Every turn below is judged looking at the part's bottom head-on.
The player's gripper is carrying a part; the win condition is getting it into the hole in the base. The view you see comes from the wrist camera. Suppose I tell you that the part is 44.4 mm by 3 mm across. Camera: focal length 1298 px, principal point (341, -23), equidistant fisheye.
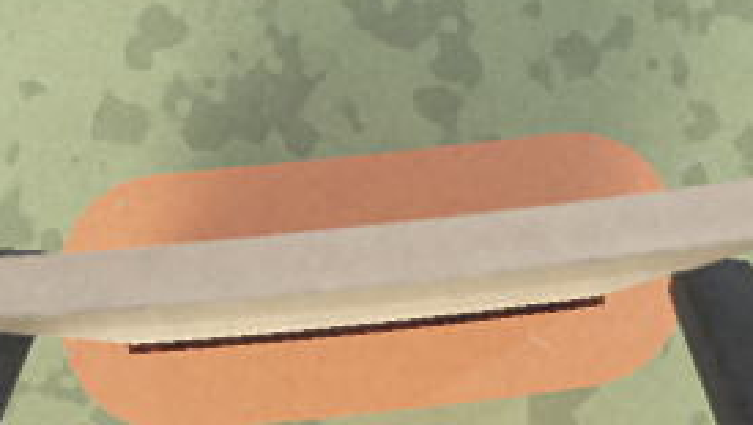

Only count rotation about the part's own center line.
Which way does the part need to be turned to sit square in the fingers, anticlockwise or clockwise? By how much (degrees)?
7 degrees anticlockwise
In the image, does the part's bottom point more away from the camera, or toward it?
away
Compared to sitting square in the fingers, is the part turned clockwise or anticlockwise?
clockwise
